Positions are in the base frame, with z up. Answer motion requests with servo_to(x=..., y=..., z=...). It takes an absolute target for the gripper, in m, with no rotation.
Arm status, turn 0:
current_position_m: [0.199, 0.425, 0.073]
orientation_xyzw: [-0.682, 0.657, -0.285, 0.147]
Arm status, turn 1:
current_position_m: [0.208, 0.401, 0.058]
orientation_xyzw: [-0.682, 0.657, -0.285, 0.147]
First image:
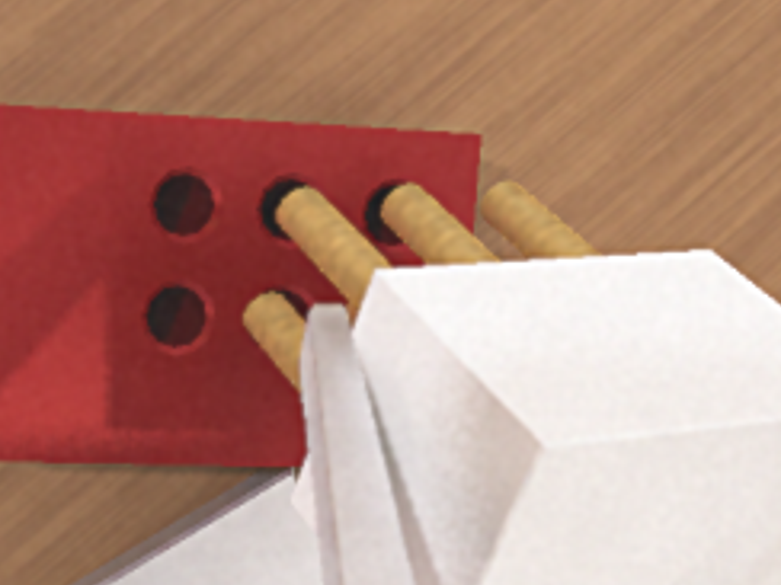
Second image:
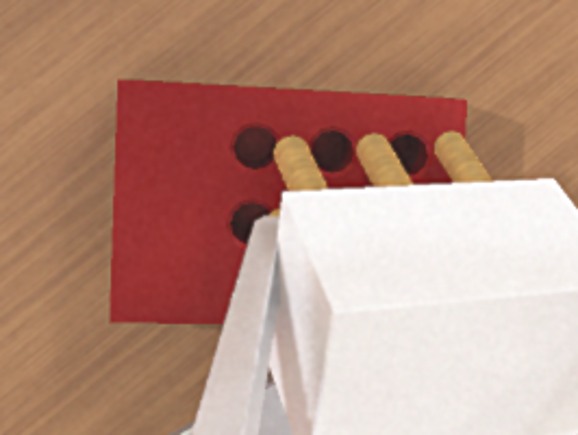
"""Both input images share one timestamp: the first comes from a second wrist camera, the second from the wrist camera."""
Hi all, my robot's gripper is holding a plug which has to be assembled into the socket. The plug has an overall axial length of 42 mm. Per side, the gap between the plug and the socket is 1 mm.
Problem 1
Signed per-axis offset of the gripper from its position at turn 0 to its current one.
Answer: [0.009, -0.024, -0.015]
